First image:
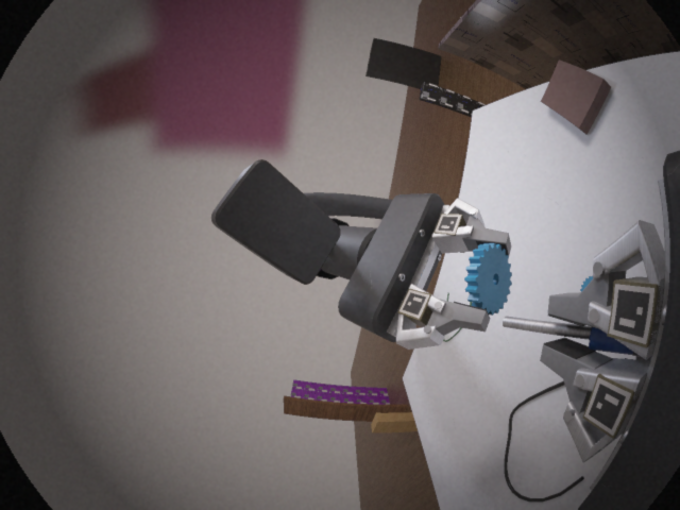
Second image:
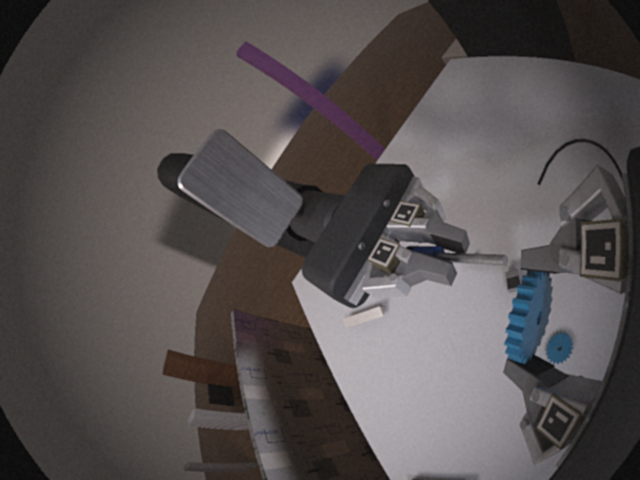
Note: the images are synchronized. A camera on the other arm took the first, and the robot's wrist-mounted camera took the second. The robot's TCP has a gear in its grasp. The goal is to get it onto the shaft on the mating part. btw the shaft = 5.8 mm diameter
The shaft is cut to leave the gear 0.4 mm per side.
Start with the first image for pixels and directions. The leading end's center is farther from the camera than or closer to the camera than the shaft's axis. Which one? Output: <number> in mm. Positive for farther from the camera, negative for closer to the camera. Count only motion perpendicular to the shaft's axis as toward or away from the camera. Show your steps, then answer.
The first image: leading end at (496, 279), shaft at (505, 321)
The second image: leading end at (525, 314), shaft at (505, 260)
Let g be the gap along the axis, d the offset away from the first image's camera, and s the offset downward in the first image
s ≈ -22.2 mm
In the first image it looks 9.4 mm out along the axis: 0.87 g - 0.48 d - 0.05 s = 9.4
In the second image it looks 13.1 mm out along the axis: 0.89 g + 0.43 d + 0.15 s = 13.1
Solving: g = 14.3 mm, d = 8.6 mm
Final answer: 8.6

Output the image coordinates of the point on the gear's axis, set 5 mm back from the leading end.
(489, 279)

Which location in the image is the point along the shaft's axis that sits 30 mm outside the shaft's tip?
(462, 314)

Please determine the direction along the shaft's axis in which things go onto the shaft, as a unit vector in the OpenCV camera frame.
[0.39, -0.05, -0.92]

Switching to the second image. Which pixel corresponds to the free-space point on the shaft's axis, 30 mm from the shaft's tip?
(561, 263)

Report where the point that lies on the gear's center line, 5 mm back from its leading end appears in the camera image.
(534, 316)

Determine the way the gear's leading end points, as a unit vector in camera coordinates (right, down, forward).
[-0.32, 0.01, 0.95]

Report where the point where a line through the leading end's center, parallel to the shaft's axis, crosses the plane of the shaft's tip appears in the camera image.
(500, 309)

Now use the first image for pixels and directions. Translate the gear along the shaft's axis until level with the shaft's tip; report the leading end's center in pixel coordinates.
(517, 279)
